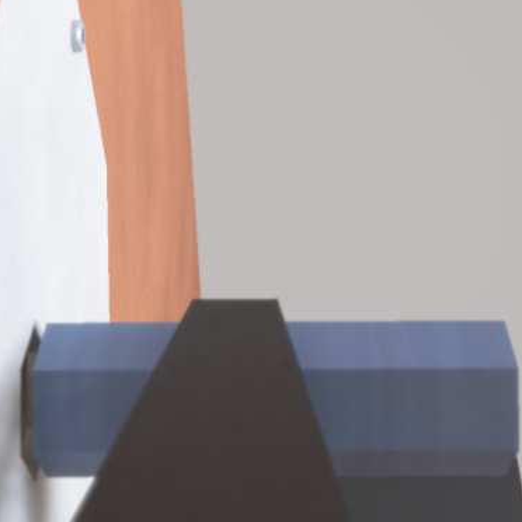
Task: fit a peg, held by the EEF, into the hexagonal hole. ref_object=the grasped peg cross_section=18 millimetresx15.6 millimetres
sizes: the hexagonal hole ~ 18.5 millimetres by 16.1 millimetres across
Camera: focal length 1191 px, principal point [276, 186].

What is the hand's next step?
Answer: It's lined up and straight, so guide it straight in.
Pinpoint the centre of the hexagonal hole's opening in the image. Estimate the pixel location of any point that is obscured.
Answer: [35, 400]
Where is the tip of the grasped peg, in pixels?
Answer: [46, 400]
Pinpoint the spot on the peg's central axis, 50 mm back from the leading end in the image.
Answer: [474, 398]
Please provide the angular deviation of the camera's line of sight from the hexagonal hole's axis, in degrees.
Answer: 79 degrees
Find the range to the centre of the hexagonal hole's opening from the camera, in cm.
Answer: 14.4 cm
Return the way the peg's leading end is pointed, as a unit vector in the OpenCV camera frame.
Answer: [-1.00, 0.00, 0.00]
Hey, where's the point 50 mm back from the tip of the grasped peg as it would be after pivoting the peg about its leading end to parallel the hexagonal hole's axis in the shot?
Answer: [474, 398]
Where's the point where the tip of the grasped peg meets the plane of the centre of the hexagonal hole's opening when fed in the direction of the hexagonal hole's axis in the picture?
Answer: [35, 400]
